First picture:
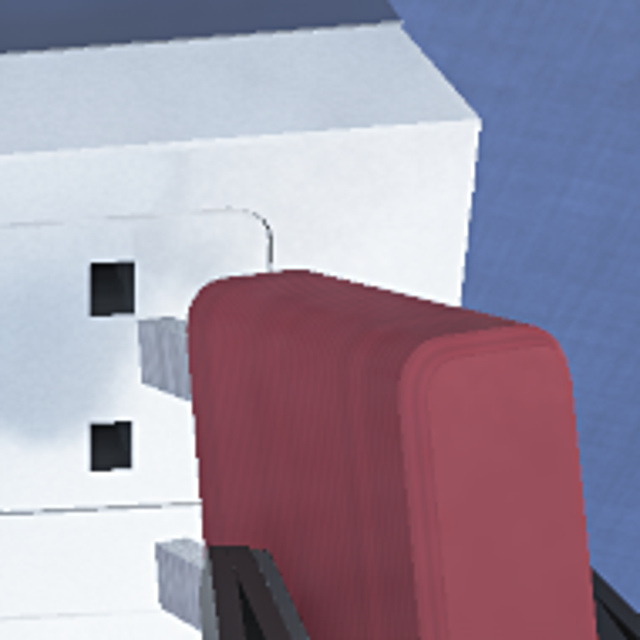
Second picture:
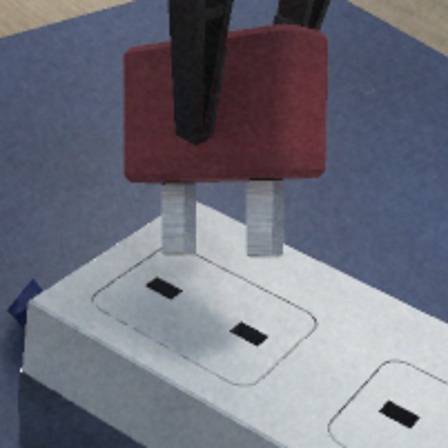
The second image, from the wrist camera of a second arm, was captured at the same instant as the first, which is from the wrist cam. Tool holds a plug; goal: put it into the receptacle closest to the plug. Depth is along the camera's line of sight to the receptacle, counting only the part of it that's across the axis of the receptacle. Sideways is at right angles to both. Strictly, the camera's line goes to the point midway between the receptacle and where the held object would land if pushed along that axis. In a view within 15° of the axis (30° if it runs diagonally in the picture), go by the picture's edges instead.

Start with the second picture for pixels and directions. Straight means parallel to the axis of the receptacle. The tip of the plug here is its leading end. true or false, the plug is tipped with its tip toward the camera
true
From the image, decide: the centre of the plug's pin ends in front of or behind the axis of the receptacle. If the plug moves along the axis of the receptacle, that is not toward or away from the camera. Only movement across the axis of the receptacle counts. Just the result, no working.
behind
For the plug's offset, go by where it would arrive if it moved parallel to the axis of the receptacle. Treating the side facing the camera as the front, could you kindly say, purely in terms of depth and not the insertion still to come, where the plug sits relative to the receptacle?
Behind it
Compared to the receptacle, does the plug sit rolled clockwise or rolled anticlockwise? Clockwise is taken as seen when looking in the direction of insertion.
clockwise
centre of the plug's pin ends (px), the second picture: (220, 256)
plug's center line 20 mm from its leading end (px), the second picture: (220, 157)
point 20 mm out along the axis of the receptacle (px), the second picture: (223, 232)
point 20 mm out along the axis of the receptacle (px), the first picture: (165, 513)
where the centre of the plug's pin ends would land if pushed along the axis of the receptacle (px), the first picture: (125, 367)
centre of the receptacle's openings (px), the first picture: (111, 369)
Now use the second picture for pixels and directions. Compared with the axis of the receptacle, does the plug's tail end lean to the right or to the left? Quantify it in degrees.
12° left
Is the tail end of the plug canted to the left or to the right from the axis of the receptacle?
left
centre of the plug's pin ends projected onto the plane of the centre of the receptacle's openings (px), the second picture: (208, 307)
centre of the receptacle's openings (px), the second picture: (205, 310)
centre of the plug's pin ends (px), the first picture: (161, 458)
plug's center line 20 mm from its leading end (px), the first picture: (303, 524)
